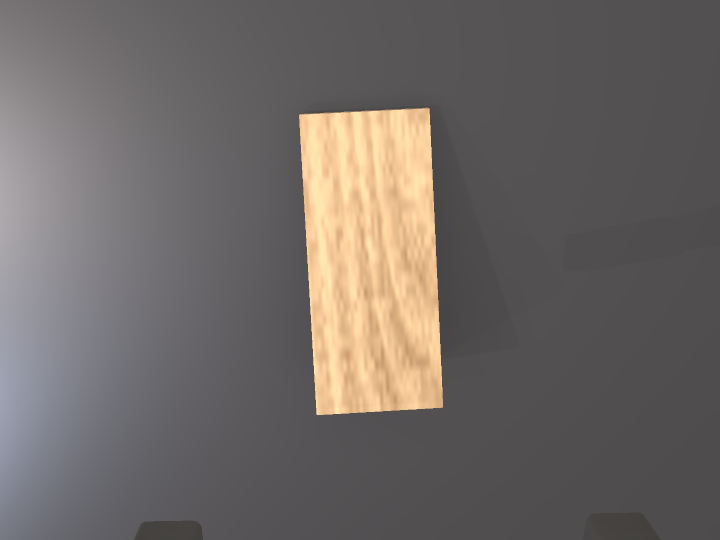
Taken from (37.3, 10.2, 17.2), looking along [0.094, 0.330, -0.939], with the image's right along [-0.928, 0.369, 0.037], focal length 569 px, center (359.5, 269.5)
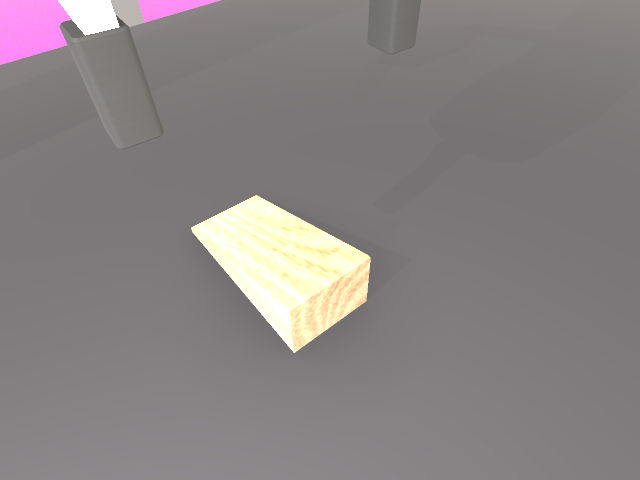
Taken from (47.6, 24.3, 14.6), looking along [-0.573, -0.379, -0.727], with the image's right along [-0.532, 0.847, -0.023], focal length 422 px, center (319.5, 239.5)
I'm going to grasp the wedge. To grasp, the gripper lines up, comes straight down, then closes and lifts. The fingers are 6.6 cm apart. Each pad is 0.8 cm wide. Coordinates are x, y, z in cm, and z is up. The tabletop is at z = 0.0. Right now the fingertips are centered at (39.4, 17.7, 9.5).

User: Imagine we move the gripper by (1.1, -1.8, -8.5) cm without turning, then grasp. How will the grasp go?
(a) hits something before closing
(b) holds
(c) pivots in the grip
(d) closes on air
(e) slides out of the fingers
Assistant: a
